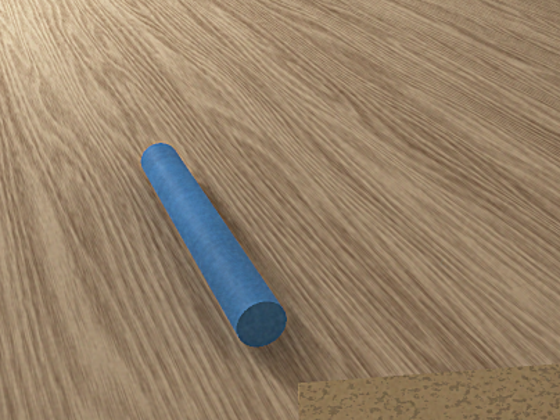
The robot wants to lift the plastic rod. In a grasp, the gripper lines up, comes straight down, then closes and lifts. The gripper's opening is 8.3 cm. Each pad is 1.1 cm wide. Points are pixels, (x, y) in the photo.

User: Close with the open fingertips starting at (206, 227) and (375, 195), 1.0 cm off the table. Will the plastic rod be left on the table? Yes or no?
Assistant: Yes
